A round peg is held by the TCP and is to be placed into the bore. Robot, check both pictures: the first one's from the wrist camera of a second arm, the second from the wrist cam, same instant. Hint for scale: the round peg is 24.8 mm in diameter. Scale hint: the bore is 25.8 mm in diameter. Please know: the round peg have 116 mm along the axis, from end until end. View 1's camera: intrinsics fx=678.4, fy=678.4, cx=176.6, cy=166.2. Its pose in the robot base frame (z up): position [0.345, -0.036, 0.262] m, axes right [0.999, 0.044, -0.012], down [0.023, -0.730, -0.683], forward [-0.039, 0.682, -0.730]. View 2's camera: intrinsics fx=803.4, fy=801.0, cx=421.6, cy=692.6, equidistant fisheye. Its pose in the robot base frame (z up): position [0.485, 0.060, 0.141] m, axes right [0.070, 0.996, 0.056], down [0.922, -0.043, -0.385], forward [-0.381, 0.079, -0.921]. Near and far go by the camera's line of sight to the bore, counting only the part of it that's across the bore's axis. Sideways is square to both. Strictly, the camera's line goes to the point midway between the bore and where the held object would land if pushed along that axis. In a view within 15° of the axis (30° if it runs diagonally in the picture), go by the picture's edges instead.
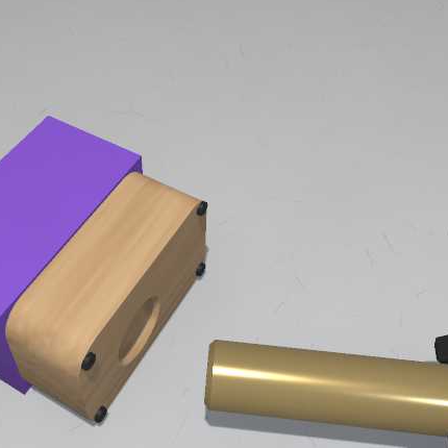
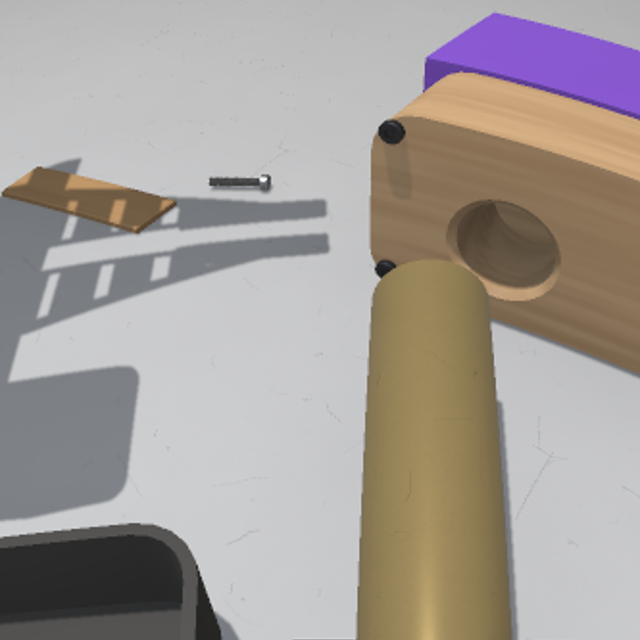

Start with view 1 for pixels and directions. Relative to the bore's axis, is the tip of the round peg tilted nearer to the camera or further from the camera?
Nearer
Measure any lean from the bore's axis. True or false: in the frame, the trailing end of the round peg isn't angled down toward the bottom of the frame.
True
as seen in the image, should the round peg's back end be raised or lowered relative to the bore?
it should be lowered.
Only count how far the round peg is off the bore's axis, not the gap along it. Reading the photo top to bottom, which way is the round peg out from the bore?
Toward the bottom
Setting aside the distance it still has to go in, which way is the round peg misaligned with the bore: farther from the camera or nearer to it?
Nearer
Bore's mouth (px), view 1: (139, 330)
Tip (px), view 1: (206, 373)
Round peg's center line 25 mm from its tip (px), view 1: (275, 381)
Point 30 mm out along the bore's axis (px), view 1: (206, 366)
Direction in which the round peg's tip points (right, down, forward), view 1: [-0.99, -0.09, 0.07]
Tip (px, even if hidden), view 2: (430, 297)
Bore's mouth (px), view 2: (502, 251)
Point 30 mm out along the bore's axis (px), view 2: (454, 318)
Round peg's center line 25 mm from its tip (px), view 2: (431, 379)
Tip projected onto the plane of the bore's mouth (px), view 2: (486, 226)
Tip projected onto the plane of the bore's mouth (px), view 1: (131, 332)
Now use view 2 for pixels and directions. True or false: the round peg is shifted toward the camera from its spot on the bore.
True
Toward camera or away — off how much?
4 mm toward the camera.
